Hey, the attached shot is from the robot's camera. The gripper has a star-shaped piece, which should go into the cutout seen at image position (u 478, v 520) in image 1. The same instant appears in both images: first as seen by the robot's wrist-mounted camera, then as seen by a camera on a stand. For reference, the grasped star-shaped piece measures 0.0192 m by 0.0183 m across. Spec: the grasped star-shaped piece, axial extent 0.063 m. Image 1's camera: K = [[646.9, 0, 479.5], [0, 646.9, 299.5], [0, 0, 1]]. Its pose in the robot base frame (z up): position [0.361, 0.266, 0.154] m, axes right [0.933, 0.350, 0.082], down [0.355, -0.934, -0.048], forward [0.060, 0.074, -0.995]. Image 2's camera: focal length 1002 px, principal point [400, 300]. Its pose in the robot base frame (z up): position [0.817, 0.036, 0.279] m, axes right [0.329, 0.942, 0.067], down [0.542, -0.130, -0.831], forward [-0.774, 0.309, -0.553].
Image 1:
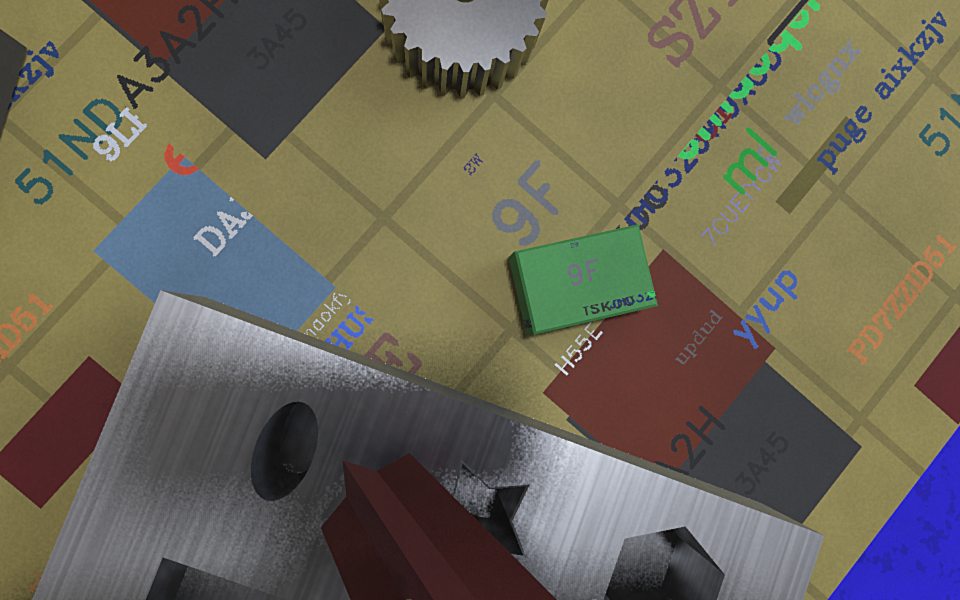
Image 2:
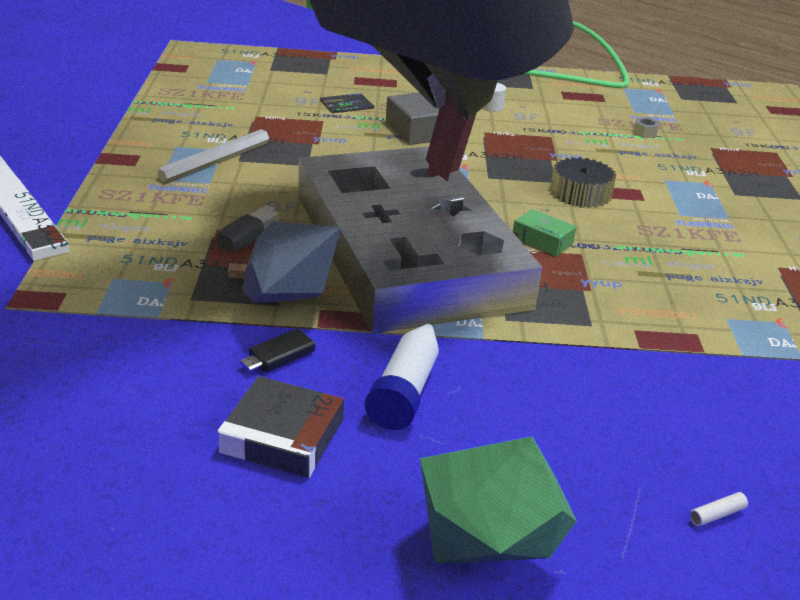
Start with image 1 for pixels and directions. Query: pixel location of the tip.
[376, 502]
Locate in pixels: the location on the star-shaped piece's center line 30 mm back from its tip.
[431, 582]
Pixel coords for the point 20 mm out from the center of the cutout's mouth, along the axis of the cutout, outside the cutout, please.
[487, 555]
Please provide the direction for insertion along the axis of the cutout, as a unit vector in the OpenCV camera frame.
[-0.08, 0.05, 1.00]
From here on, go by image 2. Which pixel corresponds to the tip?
[440, 168]
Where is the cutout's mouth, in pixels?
[452, 205]
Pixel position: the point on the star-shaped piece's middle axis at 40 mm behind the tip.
[456, 113]
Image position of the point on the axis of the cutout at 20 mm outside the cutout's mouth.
[455, 172]
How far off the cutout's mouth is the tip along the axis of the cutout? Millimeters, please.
12.5 mm
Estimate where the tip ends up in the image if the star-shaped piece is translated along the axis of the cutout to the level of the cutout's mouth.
[438, 188]
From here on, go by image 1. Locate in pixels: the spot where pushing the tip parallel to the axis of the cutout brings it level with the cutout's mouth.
[381, 485]
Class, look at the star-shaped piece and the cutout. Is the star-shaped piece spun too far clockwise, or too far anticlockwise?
anticlockwise
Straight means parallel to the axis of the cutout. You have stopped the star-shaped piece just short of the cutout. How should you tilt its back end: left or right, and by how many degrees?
Left, 18°
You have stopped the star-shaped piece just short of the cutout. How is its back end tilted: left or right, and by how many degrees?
Right, 18°
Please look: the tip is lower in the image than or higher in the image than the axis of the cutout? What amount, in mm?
Higher, 7.2 mm
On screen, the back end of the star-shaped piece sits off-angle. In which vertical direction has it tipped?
Down
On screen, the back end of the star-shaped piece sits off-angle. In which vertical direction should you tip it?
Up
